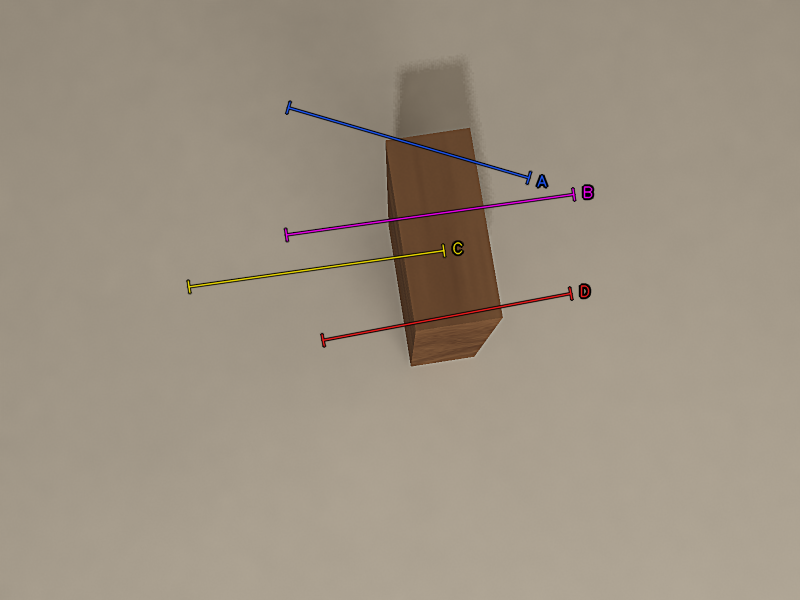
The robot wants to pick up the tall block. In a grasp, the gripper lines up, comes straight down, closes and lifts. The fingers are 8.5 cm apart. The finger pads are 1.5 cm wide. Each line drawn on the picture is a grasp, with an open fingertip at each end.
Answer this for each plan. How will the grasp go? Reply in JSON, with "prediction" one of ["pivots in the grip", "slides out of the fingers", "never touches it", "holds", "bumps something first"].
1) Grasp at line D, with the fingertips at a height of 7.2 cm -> {"prediction": "holds"}
